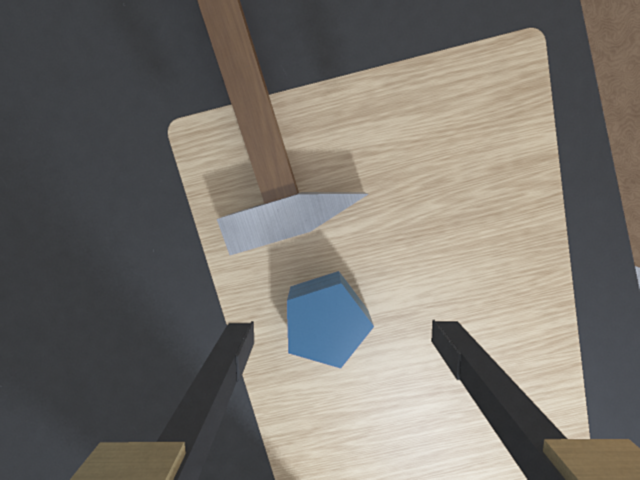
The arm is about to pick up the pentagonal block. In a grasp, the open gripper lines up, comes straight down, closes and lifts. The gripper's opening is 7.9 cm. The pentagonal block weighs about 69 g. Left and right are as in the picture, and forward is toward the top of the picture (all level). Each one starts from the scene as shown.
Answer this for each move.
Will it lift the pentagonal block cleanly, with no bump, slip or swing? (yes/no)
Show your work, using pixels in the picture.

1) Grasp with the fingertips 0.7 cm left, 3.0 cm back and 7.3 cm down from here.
Open fingertips: (265, 324) and (384, 323)
Their height above the table: 3.4 cm
Way in: clear.
Between the pads: nothing. They close 0.4 cm short of it.
Answer: no

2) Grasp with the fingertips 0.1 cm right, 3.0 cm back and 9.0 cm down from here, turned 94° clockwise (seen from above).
Open fingertips: (331, 365) and (338, 261)
Their height above the table: 1.7 cm
Way in: clear.
The fingers overlap it by 1.3 cm from their tips.
Width at the pads: 6.1 cm
Once gripped, the pads press on it about 5° from head-on.
Weight: about 69 g
Center of mass: (325, 318), 0.6 cm horizontally from the middle of where it's gripped
The pads can hold that.
Answer: yes

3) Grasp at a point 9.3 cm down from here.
Open fingertips: (278, 273) and (390, 272)
Their height above the table: 1.4 cm
Way in: clear.
The fingers overlap it by 1.6 cm from their tips.
They meet a corner or a slope.
That's too steep for friction to hold.
Answer: no

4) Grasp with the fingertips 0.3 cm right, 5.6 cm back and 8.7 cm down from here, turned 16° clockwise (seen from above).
Open fingertips: (284, 336) and (390, 362)
Their height above the table: 2.0 cm
Way in: clear.
The fingers overlap it by 1.0 cm from their tips.
Width at the pads: 4.4 cm
Once gripped, the pads press on it about 20° from head-on.
Weight: about 69 g
Center of mass: (325, 318), 1.9 cm horizontally from the middle of where it's gripped
The pads can hold that.
Answer: yes

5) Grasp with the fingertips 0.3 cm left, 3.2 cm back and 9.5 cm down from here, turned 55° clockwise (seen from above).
Open fingertips: (297, 272) and (360, 355)
Their height above the table: 1.2 cm
Way in: clear.
The fingers overlap it by 1.8 cm from their tips.
Width at the pads: 5.6 cm
Once gripped, the pads press on it about 20° from head-on.
Weight: about 69 g
Center of mass: (325, 318), 0.3 cm horizontally from the middle of where it's gripped
The pads can hold that.
Answer: yes

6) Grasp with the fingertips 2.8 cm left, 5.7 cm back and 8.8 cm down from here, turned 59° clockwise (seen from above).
Open fingertips: (266, 306) and (323, 393)
Their height above the table: 1.9 cm
Way in: clear.
The fingers overlap it by 1.1 cm from their tips.
They meet a corner or a slope.
That's too steep for friction to hold.
Answer: no
